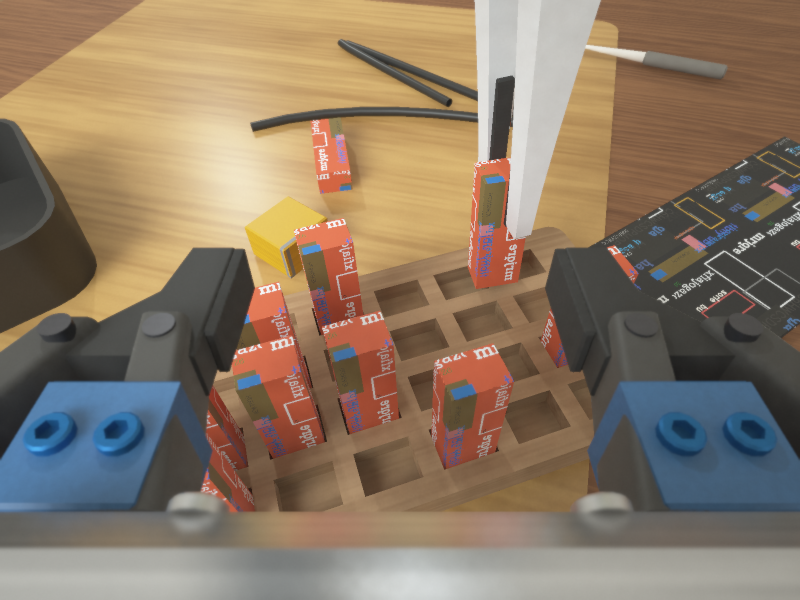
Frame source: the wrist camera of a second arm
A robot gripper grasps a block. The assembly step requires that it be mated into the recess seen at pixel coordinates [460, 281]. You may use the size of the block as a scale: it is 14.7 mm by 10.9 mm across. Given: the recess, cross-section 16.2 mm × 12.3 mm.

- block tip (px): (492, 274)
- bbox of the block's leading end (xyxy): [467, 260, 517, 289]
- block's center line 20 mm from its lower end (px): (497, 230)
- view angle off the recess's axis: 42°
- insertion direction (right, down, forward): [0.03, 0.64, 0.77]
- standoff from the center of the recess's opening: 2.3 mm
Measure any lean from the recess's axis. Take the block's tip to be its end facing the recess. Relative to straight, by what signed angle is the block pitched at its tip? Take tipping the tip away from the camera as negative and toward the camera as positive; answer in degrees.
+2°
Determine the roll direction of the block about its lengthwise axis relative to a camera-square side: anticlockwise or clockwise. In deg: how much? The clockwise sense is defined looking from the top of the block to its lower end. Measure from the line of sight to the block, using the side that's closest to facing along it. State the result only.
21° anticlockwise
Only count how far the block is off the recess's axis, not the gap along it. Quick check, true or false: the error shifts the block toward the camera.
False
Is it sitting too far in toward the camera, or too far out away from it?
Too far out away from it
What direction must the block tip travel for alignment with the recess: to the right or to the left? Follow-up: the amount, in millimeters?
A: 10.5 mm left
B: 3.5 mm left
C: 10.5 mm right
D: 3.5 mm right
A
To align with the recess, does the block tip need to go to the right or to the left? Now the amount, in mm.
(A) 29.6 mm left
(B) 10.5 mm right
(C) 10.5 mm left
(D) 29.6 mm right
C
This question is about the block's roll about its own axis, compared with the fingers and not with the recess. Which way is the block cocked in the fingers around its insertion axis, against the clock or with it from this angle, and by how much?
With the clock, 6°
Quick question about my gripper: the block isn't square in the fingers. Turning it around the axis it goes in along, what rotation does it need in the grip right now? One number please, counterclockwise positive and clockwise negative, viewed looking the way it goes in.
6°
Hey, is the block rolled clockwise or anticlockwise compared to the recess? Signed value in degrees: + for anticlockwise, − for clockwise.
-8
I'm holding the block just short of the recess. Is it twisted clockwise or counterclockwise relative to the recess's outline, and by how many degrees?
Clockwise, 8 degrees.
